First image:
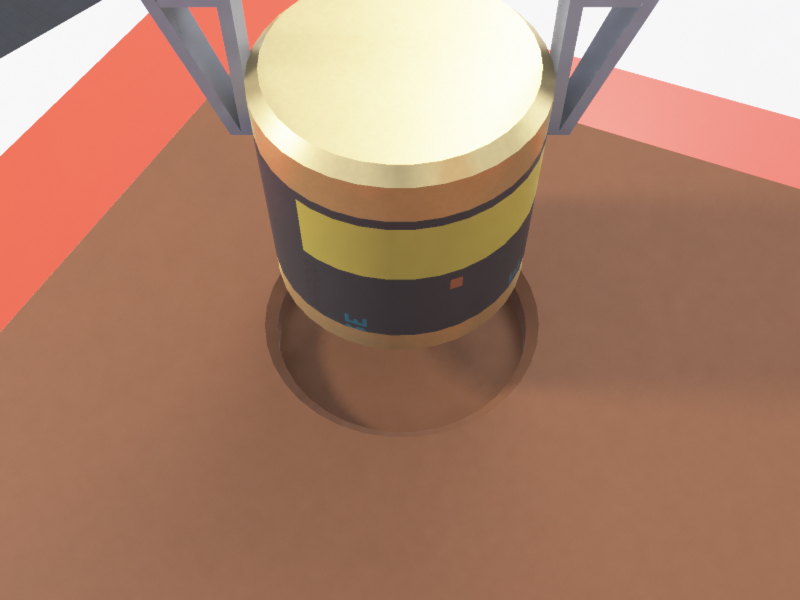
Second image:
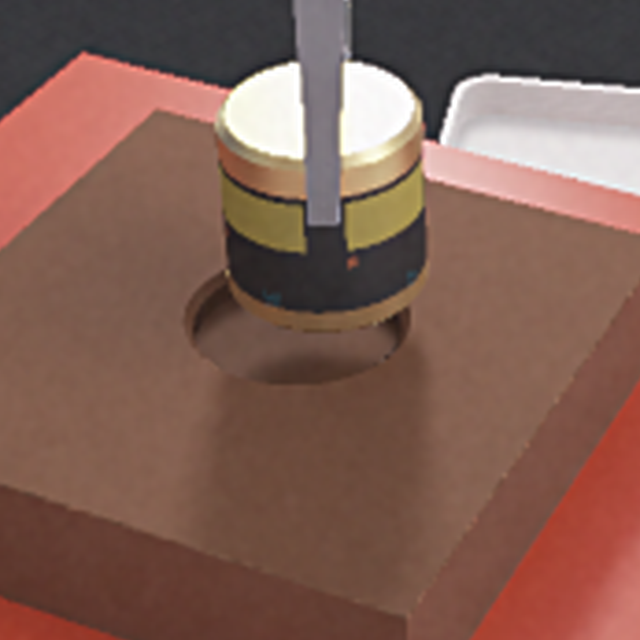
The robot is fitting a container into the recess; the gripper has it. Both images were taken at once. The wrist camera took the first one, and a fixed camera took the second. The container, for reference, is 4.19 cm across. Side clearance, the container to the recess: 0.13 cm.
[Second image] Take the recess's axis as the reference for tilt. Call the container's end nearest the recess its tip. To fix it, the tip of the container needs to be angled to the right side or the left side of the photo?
It needs to be angled to the left side.

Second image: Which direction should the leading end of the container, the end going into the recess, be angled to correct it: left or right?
left

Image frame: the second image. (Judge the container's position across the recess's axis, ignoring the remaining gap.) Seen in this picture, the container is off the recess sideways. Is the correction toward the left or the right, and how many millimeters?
Toward the left, 6.8 mm

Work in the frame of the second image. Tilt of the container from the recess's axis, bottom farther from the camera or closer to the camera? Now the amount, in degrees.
0°
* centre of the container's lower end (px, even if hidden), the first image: (400, 251)
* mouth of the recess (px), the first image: (401, 314)
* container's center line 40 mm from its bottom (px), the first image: (399, 72)
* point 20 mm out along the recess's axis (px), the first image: (402, 242)
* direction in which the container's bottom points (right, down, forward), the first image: [0.00, 0.56, 0.83]
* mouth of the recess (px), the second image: (297, 316)
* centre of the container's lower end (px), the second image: (328, 280)
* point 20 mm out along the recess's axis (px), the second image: (295, 238)
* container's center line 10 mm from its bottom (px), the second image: (326, 241)
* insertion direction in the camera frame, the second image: [-0.02, 0.84, 0.55]
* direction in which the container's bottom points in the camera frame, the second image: [0.02, 0.84, 0.54]
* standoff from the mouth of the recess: 9.3 mm
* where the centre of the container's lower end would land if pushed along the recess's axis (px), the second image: (329, 316)
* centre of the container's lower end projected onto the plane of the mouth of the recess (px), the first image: (400, 284)

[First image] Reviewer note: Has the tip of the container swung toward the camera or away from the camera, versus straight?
The tip has swung 2° away from the camera.
